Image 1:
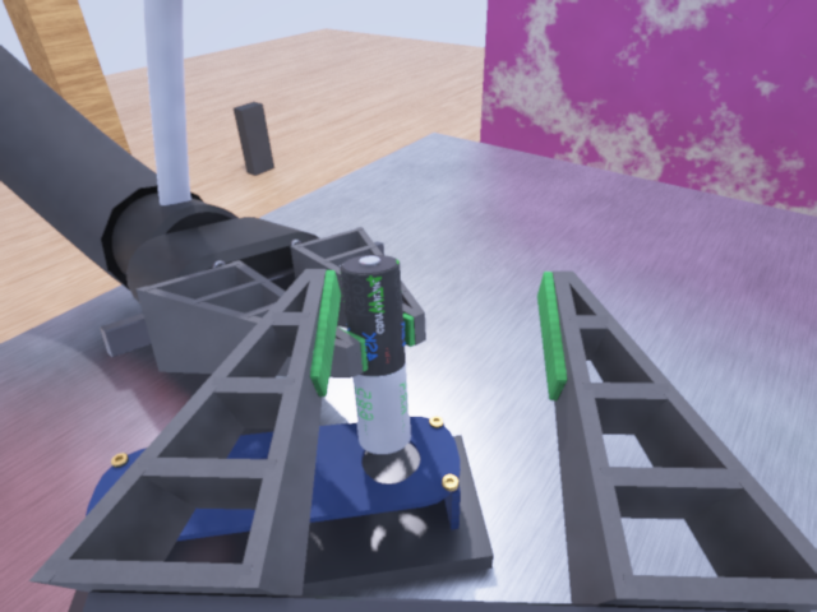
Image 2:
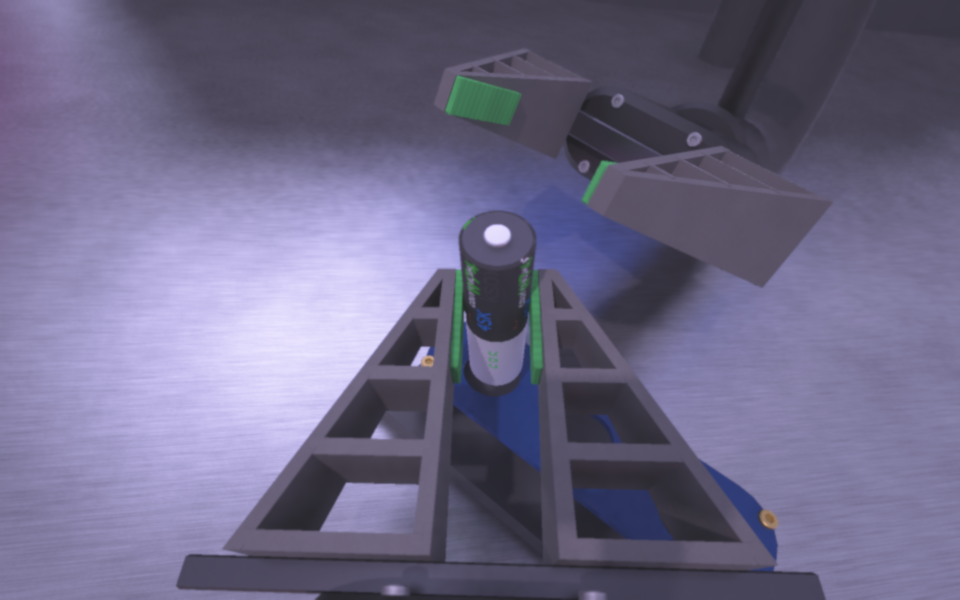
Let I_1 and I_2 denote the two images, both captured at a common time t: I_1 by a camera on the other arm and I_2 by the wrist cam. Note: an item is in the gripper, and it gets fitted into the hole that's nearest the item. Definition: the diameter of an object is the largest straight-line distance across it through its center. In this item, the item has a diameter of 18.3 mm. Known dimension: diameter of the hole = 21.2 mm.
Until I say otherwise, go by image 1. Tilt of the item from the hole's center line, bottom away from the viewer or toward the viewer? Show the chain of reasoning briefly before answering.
If it were straight, the item would be seen about 40° from end-on
It's seen about 53° from end-on
Its tail end leans 53 - 40 = 13° away from the viewer, so its bottom points toward the viewer
So: Toward

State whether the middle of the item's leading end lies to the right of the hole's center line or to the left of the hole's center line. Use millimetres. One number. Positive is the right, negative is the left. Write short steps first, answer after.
Bottom at (385, 437), hole at (390, 457)
Gap along the axis ≈ 9.3 mm
Pushed straight in, it lands at (386, 454)
Its miss has a component of 4.0 px to the left
Scale that way ≈ 2.77 px/mm
Offset = 4.0 / 2.77 = 1.4 mm
So: -1.4

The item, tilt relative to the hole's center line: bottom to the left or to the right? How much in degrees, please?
0°

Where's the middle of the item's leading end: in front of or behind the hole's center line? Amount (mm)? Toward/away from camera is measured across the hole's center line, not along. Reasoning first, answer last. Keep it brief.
Image 1: bottom at (385, 437), hole at (390, 457)
Image 2: bottom at (496, 361), hole at (492, 371)
Let g be the gap along the axis, d the offset away from image 1's camera, and s the offset to the right in image 1
s ≈ -1.4 mm
In image 1 it looks 6.9 mm out along the axis: 0.61 g + 0.79 d = 6.9
In image 2 it looks 3.7 mm out along the axis: 0.58 g - 0.72 d + 0.38 s = 3.7
Solving: g = 9.3 mm, d = 1.6 mm
So: Behind, 1.6 mm
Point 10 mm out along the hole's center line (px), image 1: (389, 439)
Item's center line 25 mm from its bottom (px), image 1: (379, 376)
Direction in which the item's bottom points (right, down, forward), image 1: [0.04, 0.92, 0.40]
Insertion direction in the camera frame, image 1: [0.01, 0.80, 0.59]
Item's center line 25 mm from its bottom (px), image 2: (496, 324)
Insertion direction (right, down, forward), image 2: [-0.12, 0.68, 0.72]
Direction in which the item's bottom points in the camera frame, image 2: [0.02, 0.55, 0.83]
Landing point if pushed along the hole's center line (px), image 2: (492, 376)
